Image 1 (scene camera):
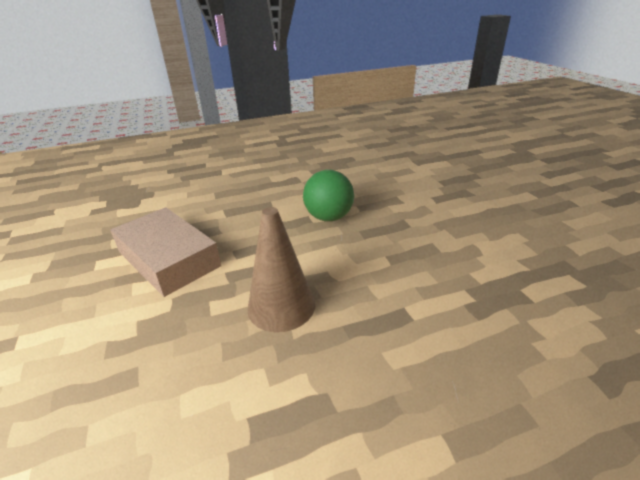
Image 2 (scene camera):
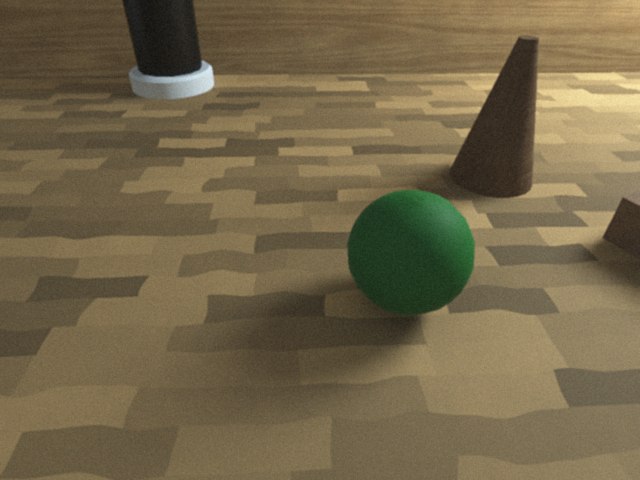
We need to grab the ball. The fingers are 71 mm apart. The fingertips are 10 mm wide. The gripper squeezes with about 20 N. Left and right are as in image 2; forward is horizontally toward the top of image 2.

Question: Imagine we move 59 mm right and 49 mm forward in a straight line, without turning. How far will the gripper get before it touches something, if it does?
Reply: All the way
